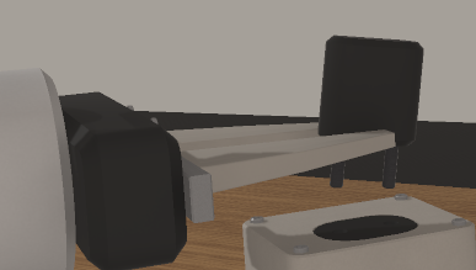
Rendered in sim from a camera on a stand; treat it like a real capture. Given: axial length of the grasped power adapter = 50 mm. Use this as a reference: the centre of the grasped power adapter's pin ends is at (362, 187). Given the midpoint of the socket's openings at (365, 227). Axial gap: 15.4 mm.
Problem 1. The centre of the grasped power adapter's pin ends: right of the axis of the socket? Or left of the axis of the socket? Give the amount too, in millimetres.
Left, 0.2 mm
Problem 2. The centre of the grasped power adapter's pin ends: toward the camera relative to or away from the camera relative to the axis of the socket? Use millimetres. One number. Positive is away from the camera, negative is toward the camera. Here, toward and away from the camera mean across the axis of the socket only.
-7.8
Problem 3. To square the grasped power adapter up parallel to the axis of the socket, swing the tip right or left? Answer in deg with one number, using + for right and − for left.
8.8
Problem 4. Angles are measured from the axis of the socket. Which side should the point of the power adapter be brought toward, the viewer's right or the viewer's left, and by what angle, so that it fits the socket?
The viewer's right, 8.8°
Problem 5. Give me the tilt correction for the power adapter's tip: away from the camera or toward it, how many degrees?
Away from the camera, 1.8°
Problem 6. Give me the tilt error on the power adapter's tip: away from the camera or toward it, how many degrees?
Toward the camera, 1.8°
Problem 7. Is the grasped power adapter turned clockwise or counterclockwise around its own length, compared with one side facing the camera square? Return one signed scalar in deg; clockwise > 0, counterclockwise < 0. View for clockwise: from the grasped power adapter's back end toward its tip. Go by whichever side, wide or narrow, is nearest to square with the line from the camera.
-24.6
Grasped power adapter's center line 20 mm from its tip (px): (367, 127)
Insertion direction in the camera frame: [0.06, 1.00, 0.07]
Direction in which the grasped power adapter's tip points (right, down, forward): [-0.09, 1.00, 0.04]
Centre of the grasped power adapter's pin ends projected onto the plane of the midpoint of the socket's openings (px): (365, 233)
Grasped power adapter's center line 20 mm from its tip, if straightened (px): (358, 127)
